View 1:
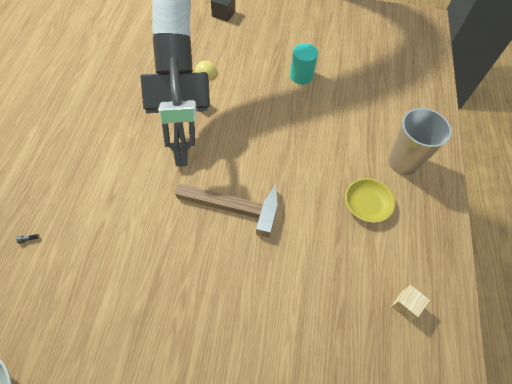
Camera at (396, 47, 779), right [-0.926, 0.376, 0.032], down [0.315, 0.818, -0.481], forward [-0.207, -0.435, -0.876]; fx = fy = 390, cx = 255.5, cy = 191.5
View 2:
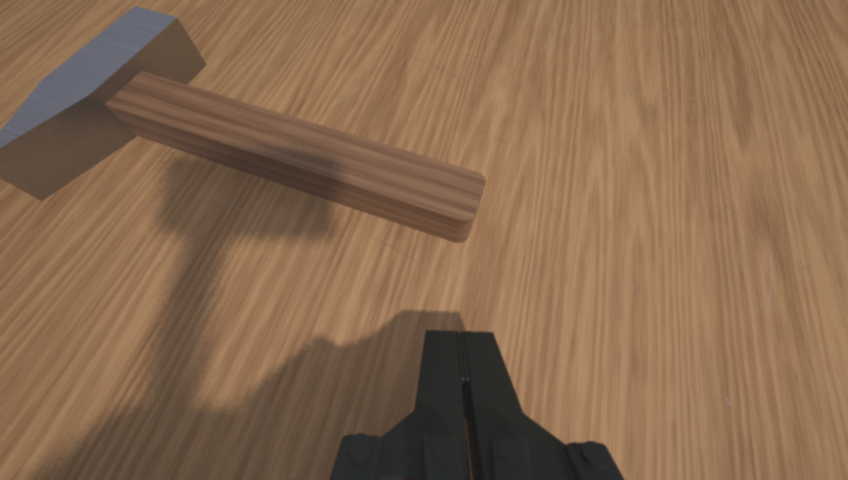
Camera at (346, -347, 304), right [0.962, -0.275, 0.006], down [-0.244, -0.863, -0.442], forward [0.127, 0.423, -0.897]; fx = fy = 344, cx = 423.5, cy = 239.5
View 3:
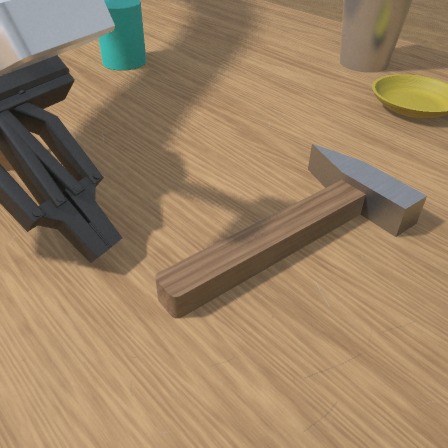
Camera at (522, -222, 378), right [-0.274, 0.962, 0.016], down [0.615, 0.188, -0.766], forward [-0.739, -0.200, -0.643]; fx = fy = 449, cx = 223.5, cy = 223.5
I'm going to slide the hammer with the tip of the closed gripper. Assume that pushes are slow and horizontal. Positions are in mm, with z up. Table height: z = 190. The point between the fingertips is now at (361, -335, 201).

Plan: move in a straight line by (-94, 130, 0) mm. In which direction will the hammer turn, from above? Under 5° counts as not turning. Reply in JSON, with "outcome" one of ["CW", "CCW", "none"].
{"outcome": "CCW"}

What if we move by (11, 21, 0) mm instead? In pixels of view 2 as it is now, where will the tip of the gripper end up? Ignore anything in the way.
(470, 272)

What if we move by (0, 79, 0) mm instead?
(393, 145)
